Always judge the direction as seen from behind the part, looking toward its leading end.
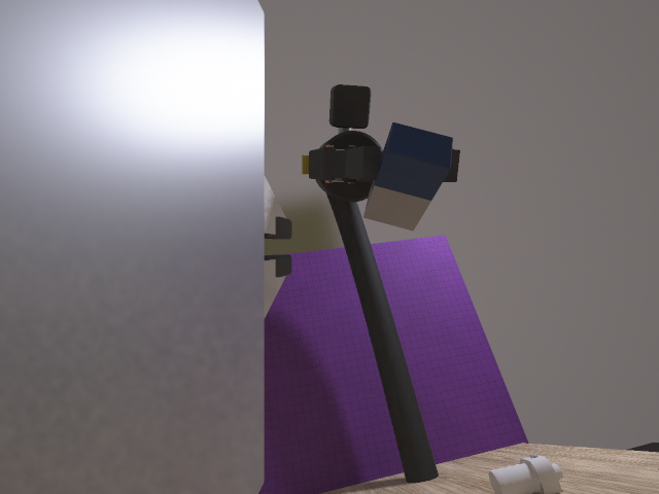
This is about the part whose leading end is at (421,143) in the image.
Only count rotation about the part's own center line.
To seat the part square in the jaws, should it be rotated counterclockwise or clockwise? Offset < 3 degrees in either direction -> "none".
clockwise
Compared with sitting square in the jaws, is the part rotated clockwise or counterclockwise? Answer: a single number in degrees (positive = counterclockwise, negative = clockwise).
18
